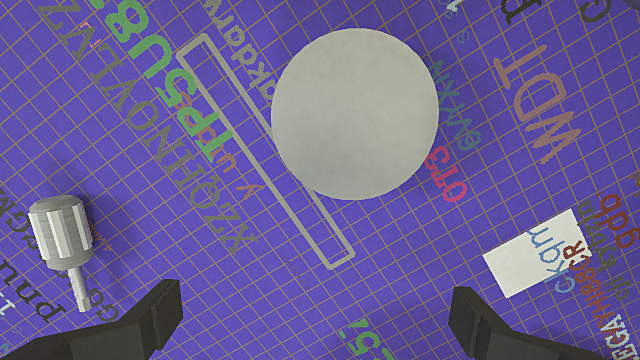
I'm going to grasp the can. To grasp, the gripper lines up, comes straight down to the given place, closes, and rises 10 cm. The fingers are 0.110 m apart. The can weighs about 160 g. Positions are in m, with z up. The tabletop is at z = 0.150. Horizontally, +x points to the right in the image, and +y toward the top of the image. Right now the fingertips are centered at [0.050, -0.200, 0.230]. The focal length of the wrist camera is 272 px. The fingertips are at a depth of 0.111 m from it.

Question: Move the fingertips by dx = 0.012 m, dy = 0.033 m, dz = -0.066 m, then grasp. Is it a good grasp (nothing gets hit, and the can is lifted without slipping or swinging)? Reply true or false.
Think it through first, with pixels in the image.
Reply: Open fingertips: [247, 180] and [426, 184]
Their height above the table: 0.015 m
Way in: clear.
The fingers overlap it by 0.020 m from their tips.
They only catch its edge, so the first finger pushes it aside.
Answer: false

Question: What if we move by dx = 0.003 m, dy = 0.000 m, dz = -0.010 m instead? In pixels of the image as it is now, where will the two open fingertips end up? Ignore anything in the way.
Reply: [200, 284] and [447, 290]

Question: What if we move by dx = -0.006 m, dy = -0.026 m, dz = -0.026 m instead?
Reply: [200, 308] and [409, 313]

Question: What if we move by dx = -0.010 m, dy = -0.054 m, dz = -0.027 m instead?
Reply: [200, 350] and [399, 355]

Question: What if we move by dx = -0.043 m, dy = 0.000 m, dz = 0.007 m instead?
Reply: [60, 310] and [346, 317]
